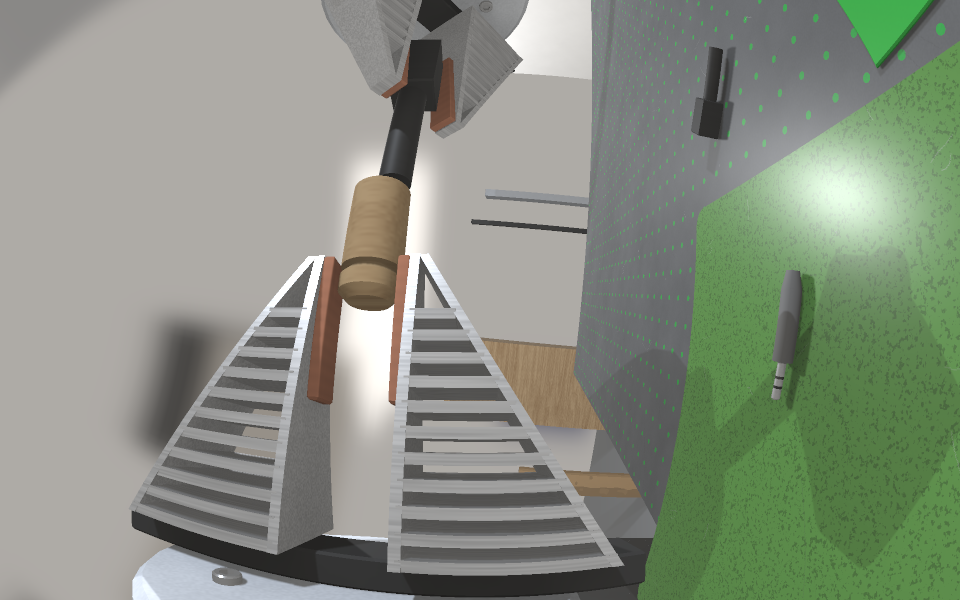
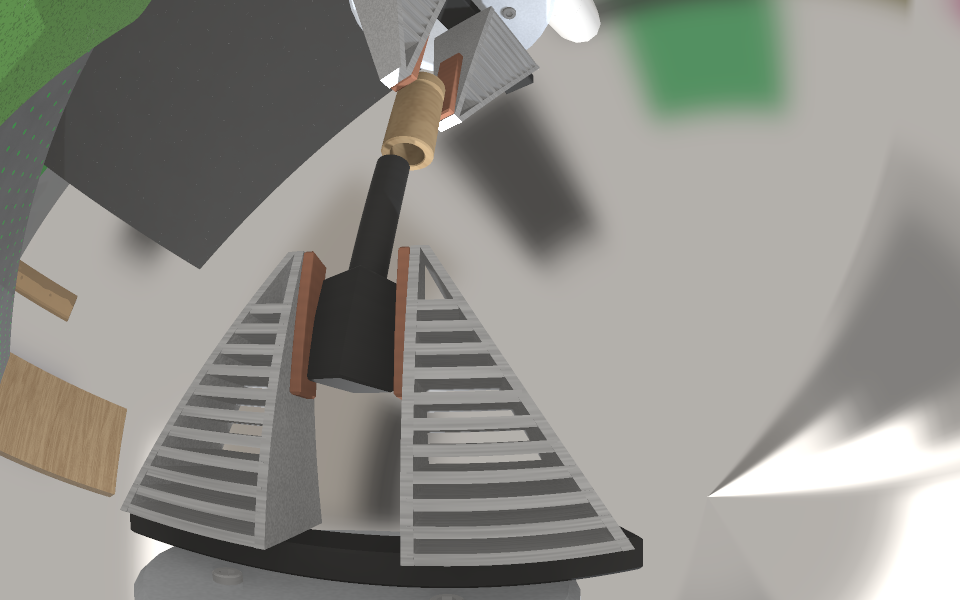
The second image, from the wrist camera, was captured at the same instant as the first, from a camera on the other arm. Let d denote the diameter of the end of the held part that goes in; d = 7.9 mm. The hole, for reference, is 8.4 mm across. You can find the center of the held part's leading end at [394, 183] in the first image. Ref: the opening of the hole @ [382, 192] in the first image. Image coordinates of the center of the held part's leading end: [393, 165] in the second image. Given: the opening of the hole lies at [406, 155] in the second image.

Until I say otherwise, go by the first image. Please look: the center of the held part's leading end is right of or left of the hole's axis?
Right

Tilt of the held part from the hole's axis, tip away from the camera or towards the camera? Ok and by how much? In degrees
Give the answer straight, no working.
Away, 2°

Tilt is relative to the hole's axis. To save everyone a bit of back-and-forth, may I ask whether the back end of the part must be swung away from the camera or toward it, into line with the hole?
Away

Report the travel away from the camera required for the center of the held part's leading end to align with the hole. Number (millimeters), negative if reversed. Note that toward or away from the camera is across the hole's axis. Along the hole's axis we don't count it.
-1

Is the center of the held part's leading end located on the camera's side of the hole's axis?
No

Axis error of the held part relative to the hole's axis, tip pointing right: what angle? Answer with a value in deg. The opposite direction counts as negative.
-2
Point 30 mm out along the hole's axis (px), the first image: [398, 103]
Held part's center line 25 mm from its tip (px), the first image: [409, 109]
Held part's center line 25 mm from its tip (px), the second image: [370, 259]
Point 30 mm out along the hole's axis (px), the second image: [385, 269]
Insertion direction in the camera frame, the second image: [0.06, -0.94, 0.34]
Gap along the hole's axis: 4 mm
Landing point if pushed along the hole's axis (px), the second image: [396, 153]
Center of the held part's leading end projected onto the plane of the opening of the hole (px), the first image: [392, 196]
